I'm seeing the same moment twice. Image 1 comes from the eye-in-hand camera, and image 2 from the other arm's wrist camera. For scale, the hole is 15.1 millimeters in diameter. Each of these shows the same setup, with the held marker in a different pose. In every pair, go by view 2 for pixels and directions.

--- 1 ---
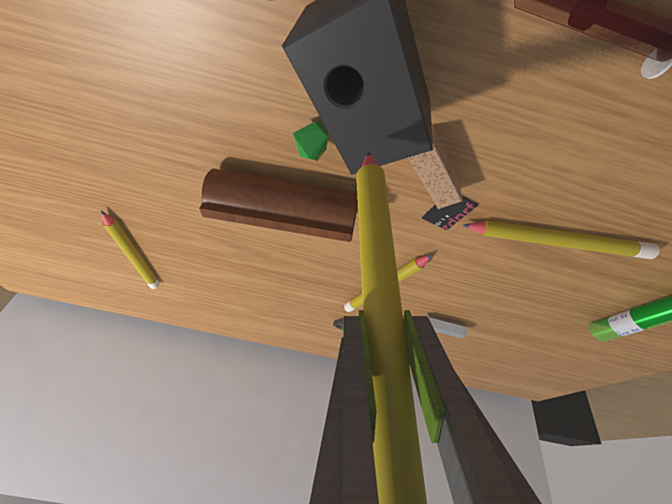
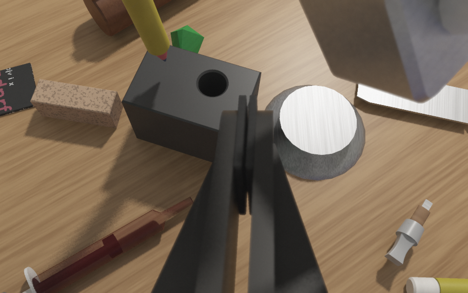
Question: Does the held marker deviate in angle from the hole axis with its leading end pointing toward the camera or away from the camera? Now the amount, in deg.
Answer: away, 4.4°
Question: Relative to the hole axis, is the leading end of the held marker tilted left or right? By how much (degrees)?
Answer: right, 6.7°
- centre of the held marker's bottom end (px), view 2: [165, 60]
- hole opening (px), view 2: [212, 83]

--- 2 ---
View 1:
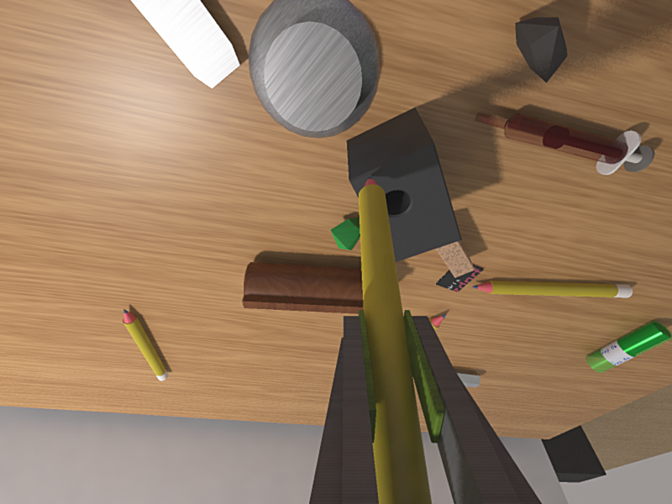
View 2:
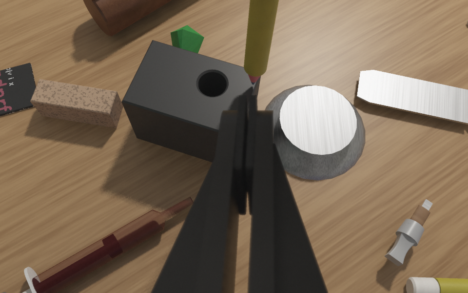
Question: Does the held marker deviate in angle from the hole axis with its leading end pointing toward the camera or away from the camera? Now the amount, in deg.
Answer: toward, 1.9°
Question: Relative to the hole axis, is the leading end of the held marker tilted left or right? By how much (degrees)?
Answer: left, 0.1°
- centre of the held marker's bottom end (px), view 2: [253, 83]
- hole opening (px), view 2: [212, 83]

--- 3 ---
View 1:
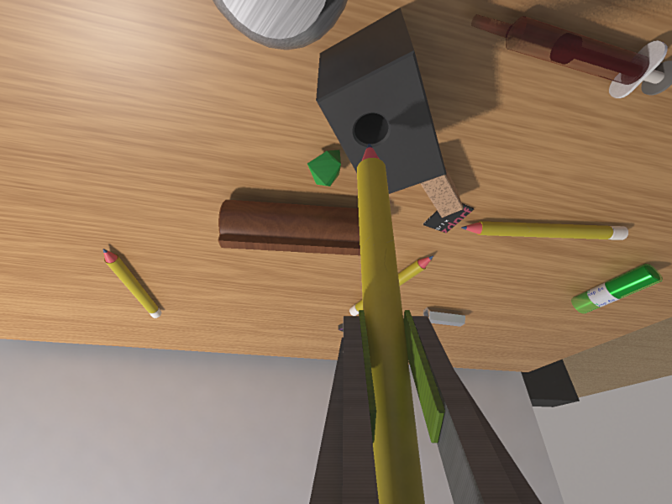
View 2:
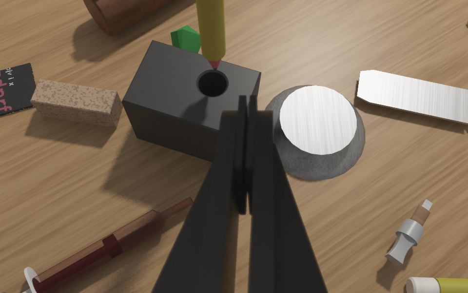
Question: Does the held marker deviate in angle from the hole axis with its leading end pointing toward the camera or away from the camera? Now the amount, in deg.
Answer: toward, 2.2°
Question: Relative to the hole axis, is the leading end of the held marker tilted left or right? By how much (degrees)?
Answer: right, 2.1°
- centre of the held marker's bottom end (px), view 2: [215, 69]
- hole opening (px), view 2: [212, 83]

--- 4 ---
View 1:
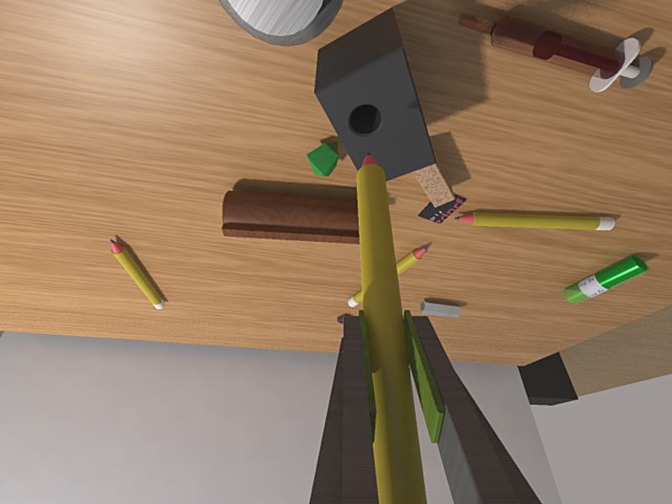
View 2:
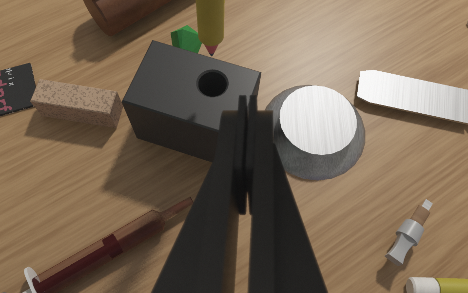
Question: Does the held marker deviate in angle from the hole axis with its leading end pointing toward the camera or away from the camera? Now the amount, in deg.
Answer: 0.0°
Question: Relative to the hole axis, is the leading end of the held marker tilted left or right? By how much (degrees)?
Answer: 0.0°
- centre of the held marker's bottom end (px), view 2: [211, 55]
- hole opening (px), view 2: [212, 83]
